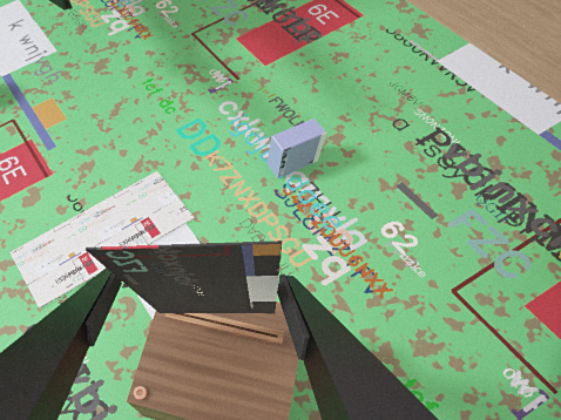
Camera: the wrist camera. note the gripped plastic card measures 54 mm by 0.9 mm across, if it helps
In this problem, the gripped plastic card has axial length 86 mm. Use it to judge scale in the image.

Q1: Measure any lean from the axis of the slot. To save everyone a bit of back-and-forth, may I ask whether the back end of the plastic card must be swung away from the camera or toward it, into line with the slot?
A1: Away
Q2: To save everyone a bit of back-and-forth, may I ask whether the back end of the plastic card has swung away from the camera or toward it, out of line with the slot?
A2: Toward
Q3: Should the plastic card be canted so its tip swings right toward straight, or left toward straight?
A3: Left
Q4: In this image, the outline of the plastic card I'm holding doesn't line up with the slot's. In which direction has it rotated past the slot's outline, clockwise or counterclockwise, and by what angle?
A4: Counterclockwise, 11.8°.
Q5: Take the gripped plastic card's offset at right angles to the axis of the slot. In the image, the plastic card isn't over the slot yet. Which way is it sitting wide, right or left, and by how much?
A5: Left, 3.9 mm
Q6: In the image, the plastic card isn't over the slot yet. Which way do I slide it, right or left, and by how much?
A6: Right, 3.9 mm
